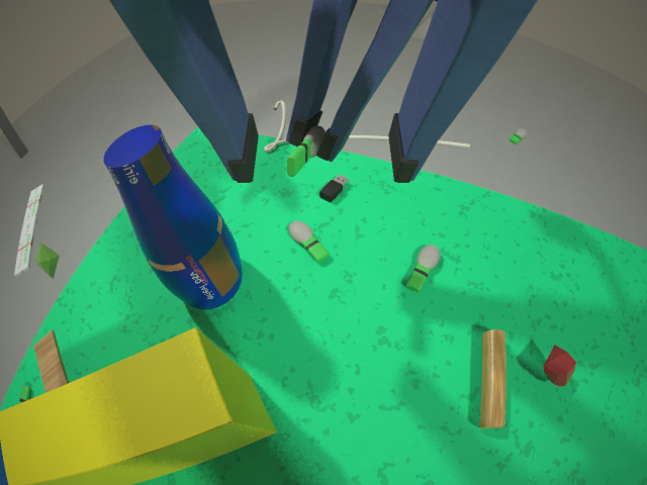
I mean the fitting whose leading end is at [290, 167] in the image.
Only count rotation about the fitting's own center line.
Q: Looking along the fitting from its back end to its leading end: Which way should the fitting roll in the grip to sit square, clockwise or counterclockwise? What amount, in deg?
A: counterclockwise, 15 degrees

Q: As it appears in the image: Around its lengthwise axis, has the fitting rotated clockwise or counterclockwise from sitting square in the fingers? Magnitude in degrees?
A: counterclockwise, 15 degrees
